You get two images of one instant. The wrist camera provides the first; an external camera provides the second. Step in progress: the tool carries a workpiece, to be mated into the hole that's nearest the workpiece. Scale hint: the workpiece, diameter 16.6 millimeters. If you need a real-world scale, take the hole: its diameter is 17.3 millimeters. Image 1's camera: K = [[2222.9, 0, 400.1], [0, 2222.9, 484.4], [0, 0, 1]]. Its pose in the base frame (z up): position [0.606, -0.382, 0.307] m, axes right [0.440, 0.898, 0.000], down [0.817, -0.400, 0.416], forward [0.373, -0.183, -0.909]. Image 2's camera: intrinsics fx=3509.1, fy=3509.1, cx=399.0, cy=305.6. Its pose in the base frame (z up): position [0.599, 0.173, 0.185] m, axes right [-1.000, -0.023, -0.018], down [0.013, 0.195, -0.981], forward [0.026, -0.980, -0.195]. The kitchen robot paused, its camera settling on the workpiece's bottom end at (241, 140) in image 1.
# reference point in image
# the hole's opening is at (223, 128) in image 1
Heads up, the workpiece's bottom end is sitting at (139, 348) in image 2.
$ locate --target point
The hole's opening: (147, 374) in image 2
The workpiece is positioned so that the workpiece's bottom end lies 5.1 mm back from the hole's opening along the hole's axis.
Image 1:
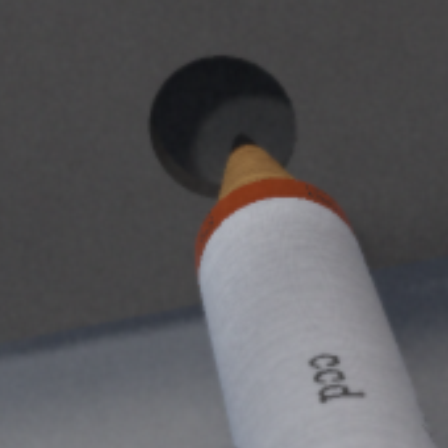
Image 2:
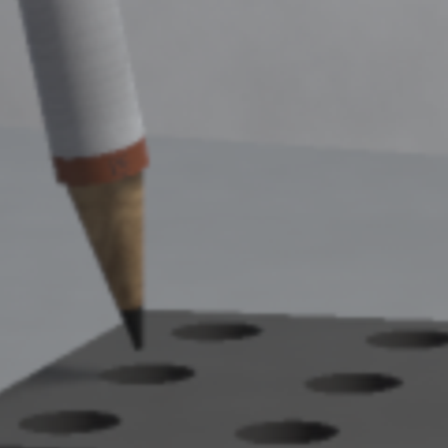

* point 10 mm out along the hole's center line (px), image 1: (216, 152)
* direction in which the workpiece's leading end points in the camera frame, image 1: [-0.17, -0.49, 0.86]
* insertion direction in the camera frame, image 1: [0.00, -0.42, 0.91]
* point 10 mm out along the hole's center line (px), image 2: (145, 318)
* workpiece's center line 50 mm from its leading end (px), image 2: (83, 76)
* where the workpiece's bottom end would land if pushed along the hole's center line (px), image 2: (140, 377)
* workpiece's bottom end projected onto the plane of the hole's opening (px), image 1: (244, 128)

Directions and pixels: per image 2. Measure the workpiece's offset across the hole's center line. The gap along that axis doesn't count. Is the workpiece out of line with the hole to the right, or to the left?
left

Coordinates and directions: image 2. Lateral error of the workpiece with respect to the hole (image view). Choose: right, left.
Left

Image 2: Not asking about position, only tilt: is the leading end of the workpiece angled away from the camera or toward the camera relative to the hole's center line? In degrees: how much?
away, 6°

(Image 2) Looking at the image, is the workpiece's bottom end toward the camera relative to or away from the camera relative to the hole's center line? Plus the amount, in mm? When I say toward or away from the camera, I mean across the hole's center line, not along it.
toward, 2.1 mm

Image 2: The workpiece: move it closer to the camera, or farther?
Farther

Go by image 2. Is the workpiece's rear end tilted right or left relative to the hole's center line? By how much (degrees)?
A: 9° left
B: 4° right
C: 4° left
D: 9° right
A

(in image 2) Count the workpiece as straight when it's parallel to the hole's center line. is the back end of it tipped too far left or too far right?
left

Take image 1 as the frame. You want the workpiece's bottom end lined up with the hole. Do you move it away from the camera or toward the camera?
away
